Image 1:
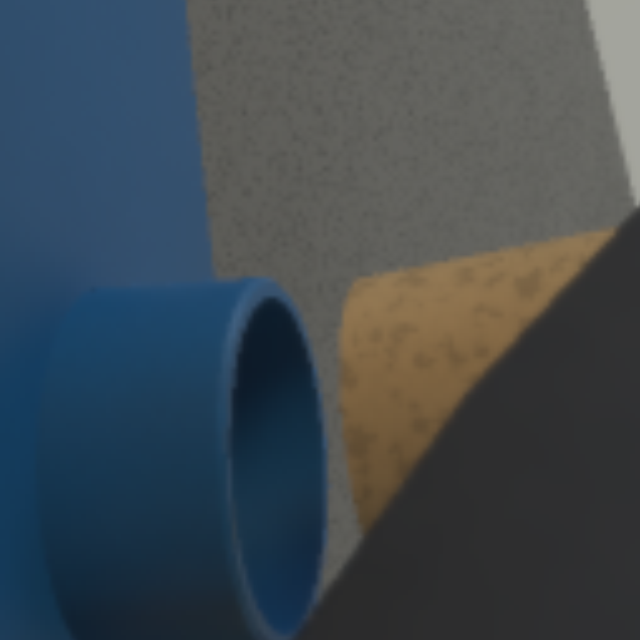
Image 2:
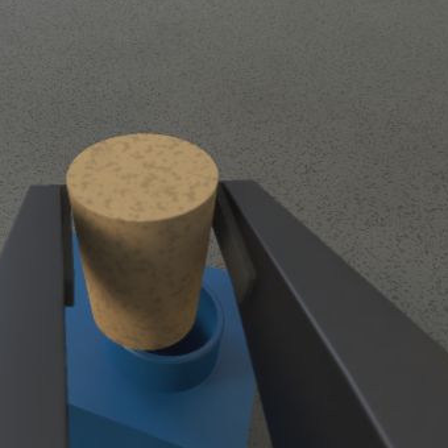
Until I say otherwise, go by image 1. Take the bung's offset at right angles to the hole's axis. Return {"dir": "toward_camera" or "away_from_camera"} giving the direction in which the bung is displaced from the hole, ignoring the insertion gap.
{"dir": "toward_camera"}
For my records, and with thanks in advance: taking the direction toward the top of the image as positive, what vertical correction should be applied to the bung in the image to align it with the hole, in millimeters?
-1.4 mm
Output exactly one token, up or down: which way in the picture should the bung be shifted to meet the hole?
down
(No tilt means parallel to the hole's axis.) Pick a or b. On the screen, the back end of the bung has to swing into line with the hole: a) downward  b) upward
a
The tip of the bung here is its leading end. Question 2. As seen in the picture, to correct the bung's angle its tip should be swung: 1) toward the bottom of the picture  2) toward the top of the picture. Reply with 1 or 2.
2
